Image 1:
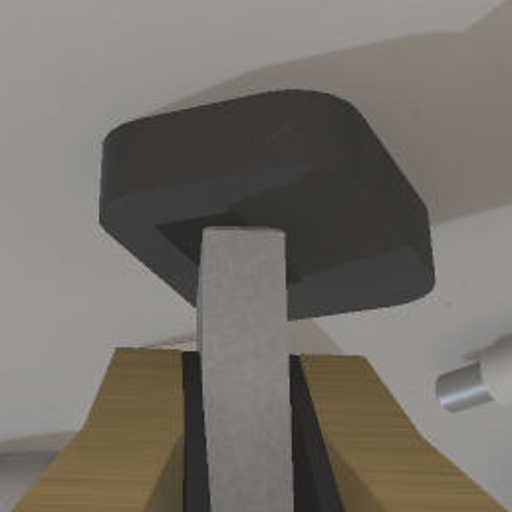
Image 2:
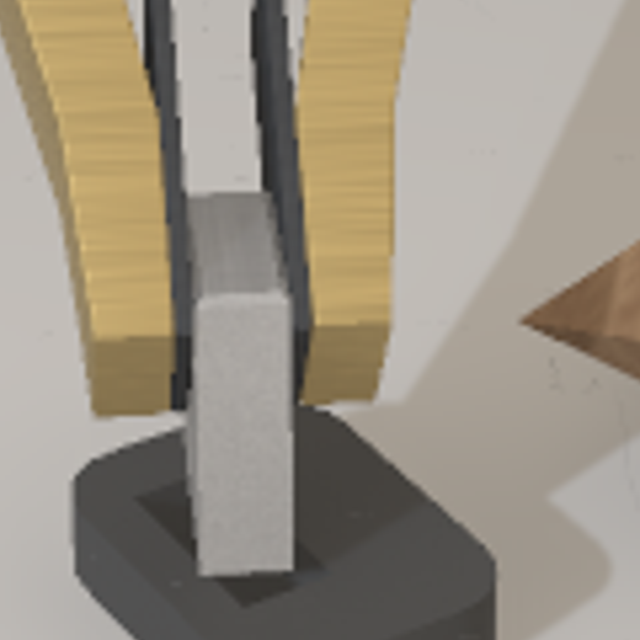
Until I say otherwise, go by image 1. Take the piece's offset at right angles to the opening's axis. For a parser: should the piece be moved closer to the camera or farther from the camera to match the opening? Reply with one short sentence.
It should be moved farther from the camera.

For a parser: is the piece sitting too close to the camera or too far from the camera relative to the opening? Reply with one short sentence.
It is too close to the camera.

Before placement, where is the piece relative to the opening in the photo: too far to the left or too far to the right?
It's too far to the right.

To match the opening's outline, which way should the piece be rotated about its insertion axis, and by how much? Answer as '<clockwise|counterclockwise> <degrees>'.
counterclockwise 26
